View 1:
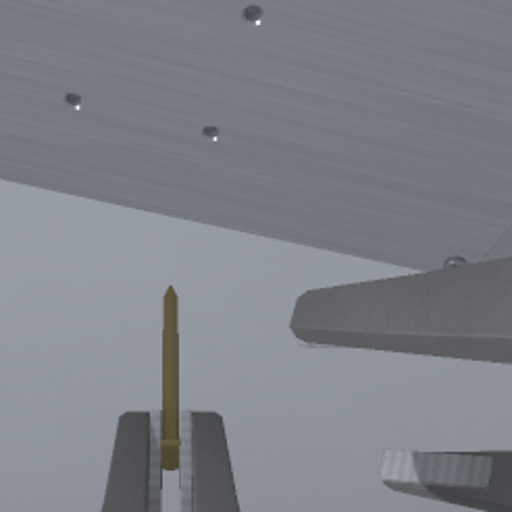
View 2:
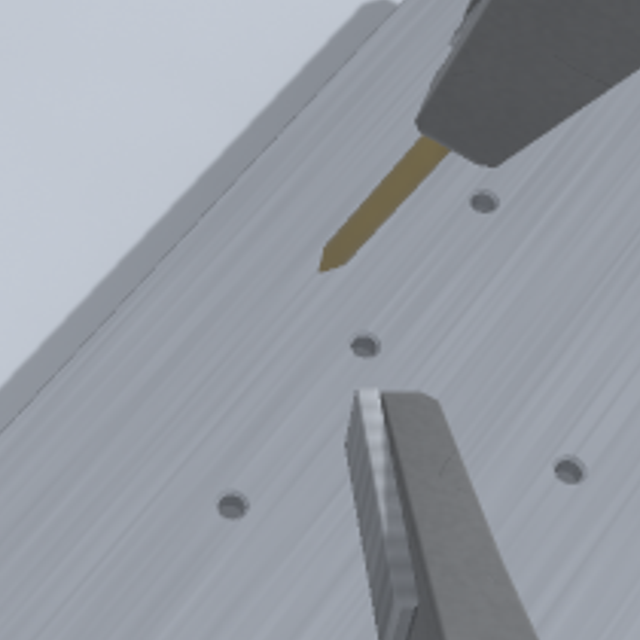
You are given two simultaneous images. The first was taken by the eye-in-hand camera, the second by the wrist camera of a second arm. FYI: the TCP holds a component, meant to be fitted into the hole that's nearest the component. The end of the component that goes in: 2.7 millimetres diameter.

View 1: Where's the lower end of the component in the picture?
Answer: (170, 285)

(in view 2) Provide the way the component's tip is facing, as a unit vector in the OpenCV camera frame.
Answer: [-0.22, 0.31, 0.92]

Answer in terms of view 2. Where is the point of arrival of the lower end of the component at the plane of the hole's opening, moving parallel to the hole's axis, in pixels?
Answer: (268, 479)

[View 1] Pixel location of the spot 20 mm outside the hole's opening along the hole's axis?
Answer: (204, 209)

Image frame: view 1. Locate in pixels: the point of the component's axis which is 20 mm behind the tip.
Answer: (170, 359)

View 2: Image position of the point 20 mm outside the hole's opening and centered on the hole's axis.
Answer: (251, 413)

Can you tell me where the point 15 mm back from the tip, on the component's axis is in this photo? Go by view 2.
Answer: (385, 199)

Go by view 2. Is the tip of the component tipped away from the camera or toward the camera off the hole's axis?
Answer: away

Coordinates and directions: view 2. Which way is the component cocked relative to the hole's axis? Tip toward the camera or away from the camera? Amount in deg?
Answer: away, 7.6°

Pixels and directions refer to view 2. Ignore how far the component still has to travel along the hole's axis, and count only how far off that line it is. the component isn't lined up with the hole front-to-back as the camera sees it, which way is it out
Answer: back, away from the camera

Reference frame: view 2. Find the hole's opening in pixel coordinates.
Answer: (231, 504)

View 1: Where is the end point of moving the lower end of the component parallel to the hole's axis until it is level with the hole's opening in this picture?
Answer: (187, 122)

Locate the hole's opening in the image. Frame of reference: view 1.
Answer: (211, 133)

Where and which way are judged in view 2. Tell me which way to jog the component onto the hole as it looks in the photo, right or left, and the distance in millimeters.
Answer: Left, 3.4 millimeters

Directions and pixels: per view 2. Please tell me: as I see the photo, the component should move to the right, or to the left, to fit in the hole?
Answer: To the left

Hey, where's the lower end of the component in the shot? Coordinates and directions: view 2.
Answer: (320, 271)

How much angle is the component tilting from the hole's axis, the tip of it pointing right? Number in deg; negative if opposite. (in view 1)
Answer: -3.9

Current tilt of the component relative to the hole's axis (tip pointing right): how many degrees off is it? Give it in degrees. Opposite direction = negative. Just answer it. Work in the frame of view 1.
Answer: -3.9

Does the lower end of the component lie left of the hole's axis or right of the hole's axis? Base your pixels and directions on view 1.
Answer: left
